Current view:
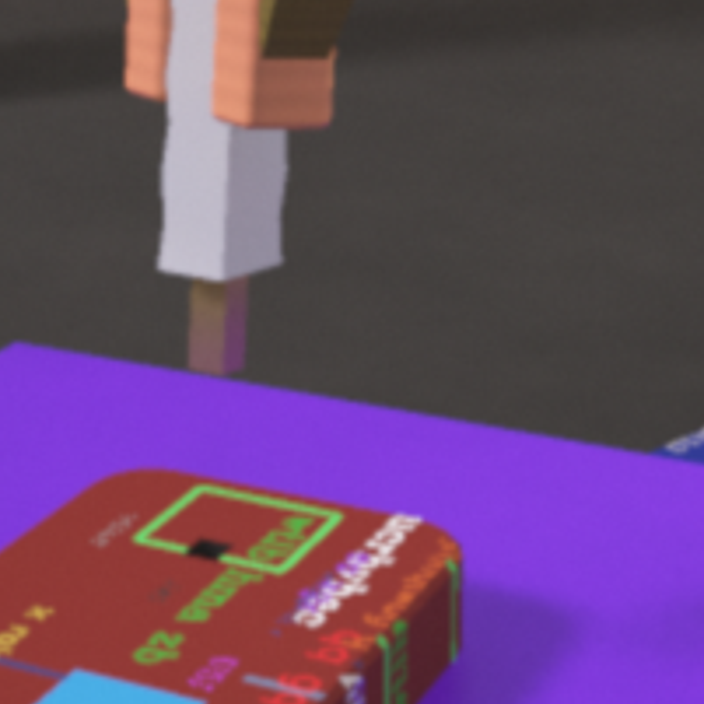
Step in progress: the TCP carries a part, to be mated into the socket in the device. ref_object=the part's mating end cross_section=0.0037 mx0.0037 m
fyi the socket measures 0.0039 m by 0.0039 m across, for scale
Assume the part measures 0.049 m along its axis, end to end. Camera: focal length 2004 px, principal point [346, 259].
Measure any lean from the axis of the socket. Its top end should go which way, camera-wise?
Toward the camera.

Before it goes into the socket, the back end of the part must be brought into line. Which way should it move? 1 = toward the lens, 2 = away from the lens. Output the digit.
1

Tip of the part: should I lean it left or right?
Right.

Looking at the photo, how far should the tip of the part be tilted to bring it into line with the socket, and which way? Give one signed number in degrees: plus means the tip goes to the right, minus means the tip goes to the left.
5°

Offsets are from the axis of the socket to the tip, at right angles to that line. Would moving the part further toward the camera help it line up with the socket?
No

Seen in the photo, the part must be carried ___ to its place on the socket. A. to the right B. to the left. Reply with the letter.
B

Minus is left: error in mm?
1.4 mm
